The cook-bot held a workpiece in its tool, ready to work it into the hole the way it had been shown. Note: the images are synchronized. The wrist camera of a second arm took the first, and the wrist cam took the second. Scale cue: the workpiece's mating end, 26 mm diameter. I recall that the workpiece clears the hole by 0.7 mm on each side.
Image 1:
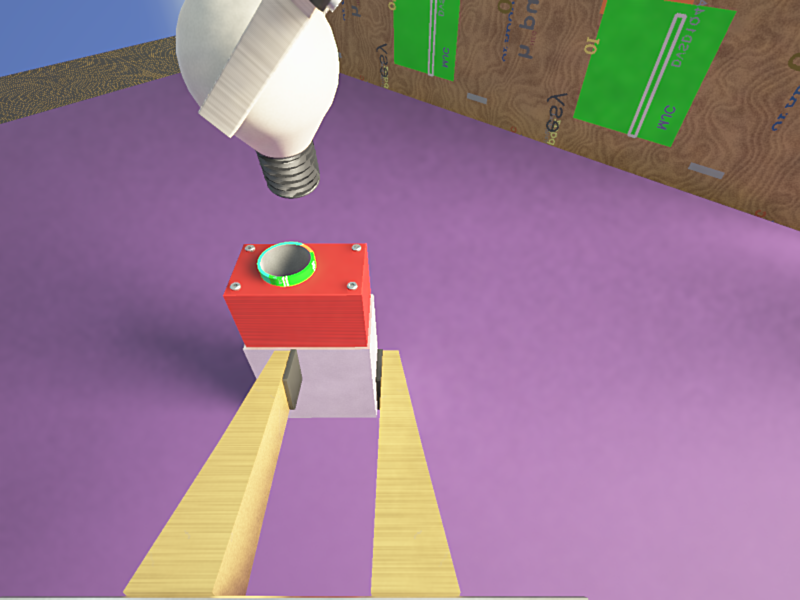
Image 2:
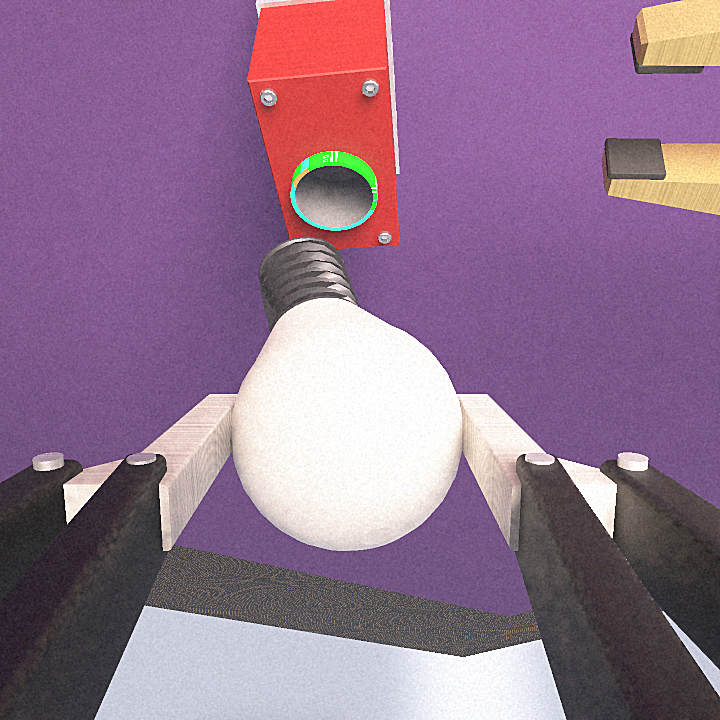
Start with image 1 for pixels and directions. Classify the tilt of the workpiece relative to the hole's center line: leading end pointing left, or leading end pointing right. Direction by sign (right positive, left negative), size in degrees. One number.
3
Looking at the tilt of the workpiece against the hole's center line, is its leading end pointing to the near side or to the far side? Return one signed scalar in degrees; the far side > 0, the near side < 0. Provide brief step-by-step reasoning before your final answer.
If it were straight, the workpiece would be seen about 60° from end-on
It's seen about 46° from end-on
Its tail end leans 60 - 46 = 14° to the near side, so its leading end points to the far side
Answer: 14
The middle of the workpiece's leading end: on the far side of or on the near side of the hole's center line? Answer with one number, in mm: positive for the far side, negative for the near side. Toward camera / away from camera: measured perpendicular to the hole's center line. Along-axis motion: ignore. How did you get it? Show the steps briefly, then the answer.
Image 1: leading end at [294, 180], hole at [286, 259]
Image 2: leading end at [300, 268], hole at [334, 197]
Let g be the gap along the axis, d the offset away from image 1's camera, and s the offset to the right in image 1
s ≈ 13.2 mm
In image 1 it looks 36.1 mm out along the axis: 0.77 g + 0.63 d - 0.02 s = 36.1
In image 2 it looks -9.1 mm across the axis (right is positive): -0.89 d - 0.46 s = -9.1
Solving: g = 44.4 mm, d = 3.4 mm
Answer: 3.4
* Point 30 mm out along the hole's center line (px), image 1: [273, 213]
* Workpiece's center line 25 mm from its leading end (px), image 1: [282, 137]
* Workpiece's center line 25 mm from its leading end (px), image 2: [318, 330]
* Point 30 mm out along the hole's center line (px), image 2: [331, 259]
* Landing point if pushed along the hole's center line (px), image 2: [307, 172]
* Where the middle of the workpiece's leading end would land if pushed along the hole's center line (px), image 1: [309, 250]
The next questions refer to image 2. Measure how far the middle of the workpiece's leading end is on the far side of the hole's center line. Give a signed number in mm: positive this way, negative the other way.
-9.8
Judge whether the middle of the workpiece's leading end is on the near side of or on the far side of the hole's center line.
Near side
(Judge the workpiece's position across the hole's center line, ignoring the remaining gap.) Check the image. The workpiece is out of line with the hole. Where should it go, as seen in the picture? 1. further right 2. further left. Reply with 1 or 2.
1
